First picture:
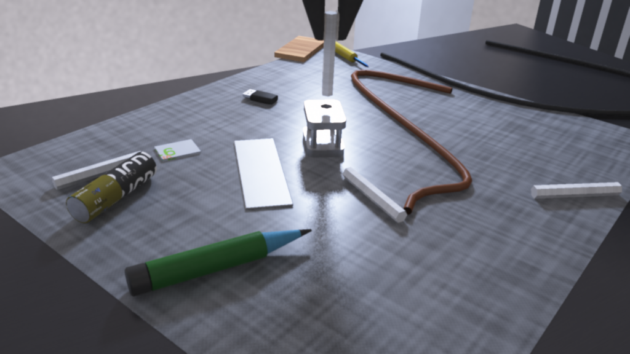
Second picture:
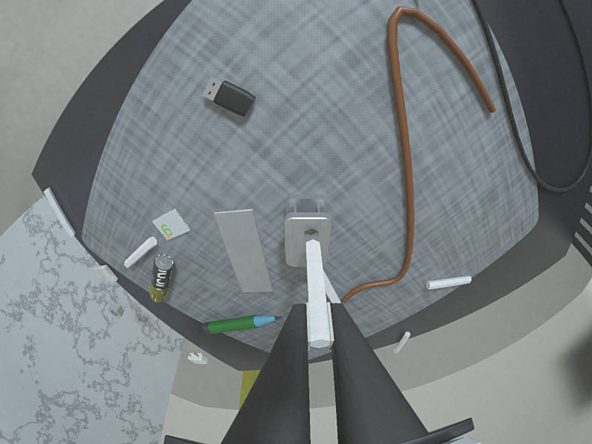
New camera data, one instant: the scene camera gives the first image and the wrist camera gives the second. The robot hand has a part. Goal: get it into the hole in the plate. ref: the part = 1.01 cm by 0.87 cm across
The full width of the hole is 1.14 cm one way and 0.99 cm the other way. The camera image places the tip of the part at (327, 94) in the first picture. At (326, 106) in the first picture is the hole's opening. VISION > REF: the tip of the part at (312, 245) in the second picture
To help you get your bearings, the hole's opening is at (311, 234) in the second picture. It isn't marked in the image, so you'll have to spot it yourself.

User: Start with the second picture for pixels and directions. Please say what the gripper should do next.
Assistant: It's lined up and straight, so push it straight in.
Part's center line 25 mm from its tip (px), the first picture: (328, 65)
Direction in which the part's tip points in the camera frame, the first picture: [-0.03, 0.86, 0.51]
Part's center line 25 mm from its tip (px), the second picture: (315, 274)
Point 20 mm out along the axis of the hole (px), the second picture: (313, 255)
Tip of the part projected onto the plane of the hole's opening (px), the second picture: (311, 234)
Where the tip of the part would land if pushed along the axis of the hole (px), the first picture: (326, 106)
